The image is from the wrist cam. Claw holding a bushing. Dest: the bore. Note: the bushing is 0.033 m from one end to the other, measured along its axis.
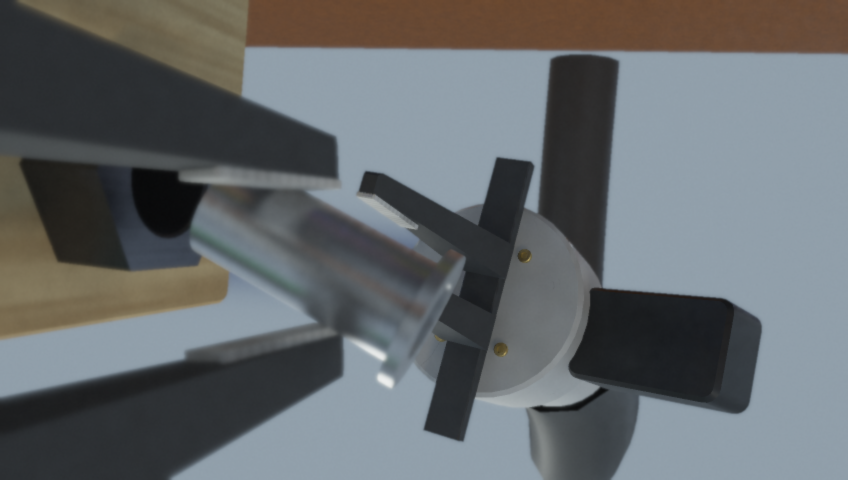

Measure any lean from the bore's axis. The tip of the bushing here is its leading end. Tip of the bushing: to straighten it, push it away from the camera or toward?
Away

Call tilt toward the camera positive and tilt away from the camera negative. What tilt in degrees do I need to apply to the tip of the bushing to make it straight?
-8°

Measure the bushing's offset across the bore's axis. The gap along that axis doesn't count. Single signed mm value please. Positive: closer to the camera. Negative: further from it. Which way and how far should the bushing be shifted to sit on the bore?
-3.4

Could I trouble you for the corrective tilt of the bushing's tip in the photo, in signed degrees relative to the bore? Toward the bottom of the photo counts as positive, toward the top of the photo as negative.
+23°

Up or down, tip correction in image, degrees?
Down 23°

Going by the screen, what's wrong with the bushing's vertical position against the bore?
It's low

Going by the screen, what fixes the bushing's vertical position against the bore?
Bring it higher
